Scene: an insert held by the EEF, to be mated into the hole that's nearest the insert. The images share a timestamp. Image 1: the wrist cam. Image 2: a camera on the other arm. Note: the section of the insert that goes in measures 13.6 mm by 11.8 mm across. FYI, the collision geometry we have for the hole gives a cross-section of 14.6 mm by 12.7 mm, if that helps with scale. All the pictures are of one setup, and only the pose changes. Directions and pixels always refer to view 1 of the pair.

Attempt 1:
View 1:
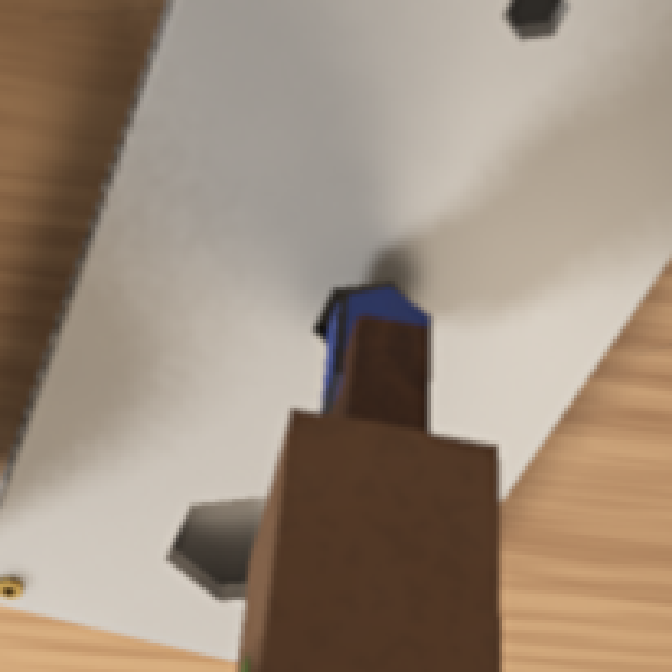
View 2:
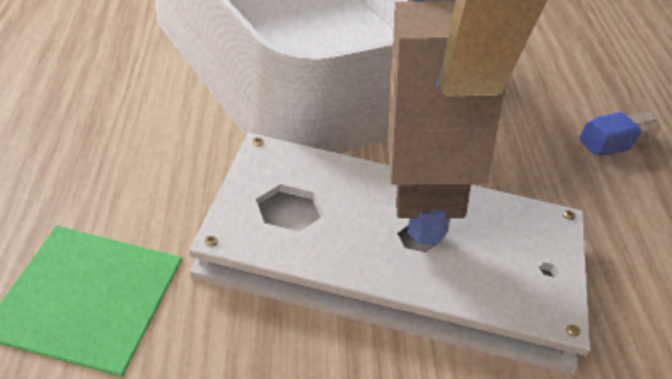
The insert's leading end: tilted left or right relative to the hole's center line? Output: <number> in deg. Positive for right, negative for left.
5
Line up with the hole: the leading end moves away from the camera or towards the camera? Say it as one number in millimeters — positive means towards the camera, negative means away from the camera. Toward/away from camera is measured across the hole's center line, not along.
-2.5
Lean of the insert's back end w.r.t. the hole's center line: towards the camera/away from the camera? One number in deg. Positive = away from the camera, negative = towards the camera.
8
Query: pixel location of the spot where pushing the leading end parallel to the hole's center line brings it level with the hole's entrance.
(378, 307)
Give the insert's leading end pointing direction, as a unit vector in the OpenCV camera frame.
[0.08, -0.76, 0.64]

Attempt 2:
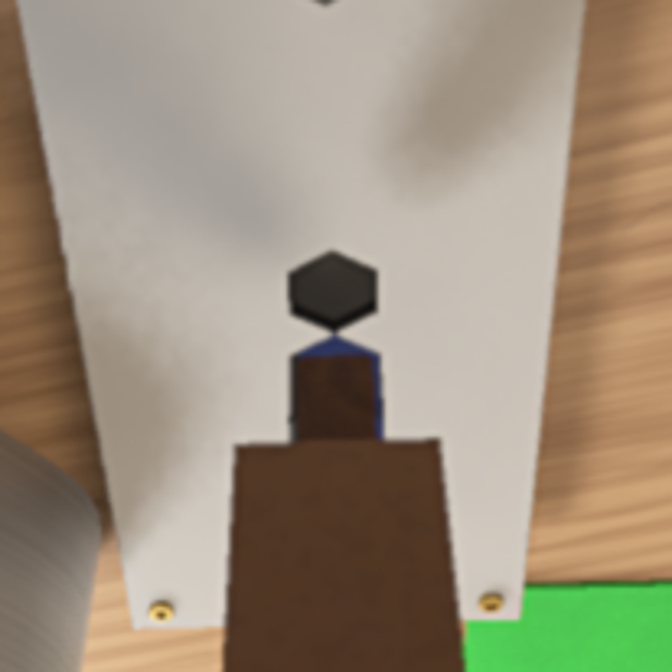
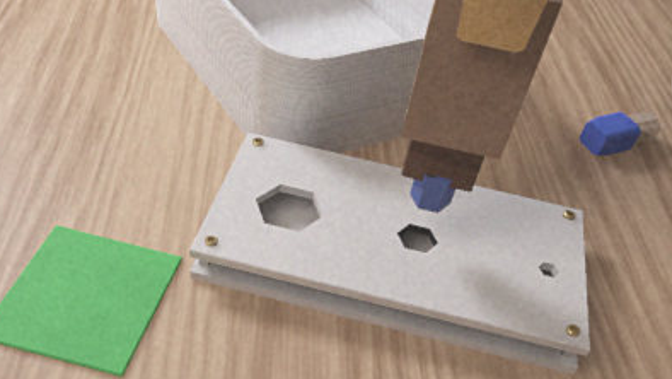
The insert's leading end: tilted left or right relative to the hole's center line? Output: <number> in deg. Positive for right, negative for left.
0
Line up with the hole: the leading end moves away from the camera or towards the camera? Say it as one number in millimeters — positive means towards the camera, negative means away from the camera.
0.0
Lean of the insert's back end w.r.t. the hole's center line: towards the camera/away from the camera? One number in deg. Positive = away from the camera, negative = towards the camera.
0
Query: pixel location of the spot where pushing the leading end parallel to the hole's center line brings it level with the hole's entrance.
(333, 292)
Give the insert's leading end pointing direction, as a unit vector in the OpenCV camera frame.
[-0.01, -0.67, 0.74]
